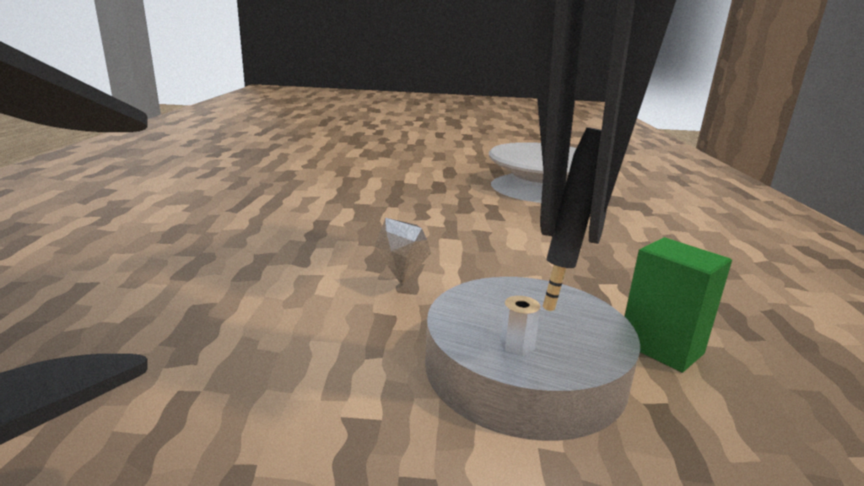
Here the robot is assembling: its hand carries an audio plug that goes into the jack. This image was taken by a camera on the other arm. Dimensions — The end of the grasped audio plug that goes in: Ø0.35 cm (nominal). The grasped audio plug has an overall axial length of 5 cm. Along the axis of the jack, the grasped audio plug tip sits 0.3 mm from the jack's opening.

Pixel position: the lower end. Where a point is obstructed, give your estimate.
[548, 309]
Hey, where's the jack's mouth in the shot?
[522, 304]
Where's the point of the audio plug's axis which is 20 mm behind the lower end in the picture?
[566, 241]
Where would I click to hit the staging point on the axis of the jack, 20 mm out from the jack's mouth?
[530, 238]
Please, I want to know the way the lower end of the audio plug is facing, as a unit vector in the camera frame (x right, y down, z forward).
[-0.17, 0.93, 0.31]
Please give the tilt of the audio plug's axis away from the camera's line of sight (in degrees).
68
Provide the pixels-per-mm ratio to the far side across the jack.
1.7
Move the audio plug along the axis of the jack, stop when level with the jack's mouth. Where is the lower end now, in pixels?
[548, 310]
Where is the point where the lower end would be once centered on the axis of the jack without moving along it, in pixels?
[522, 303]
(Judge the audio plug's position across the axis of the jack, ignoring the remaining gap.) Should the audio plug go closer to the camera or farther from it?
Farther
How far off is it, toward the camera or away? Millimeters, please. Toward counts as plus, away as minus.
+1.1 mm
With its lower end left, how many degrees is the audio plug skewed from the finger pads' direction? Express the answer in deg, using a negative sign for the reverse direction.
7
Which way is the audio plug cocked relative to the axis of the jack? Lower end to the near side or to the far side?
Near side
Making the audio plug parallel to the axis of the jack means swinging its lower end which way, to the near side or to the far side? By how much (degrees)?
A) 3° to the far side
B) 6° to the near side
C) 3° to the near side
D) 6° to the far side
D
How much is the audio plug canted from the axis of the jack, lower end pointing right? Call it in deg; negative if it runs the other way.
-6
